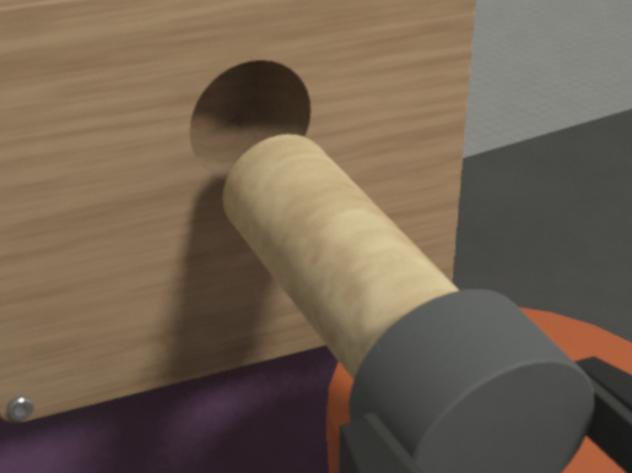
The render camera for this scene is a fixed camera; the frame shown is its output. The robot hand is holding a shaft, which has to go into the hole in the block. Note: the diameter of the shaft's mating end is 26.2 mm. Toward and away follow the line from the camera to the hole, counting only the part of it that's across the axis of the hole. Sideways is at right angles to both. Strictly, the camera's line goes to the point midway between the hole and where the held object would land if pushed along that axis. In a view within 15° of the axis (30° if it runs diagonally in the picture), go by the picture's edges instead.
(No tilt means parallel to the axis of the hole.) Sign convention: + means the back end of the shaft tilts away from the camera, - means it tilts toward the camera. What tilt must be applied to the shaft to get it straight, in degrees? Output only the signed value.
-5
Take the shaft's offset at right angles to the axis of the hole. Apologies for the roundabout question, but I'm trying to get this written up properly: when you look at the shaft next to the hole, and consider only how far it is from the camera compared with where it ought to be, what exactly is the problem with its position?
It's too far from the camera
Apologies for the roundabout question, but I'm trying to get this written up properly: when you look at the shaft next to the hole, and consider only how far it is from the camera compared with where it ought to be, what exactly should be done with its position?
Move it closer to the camera
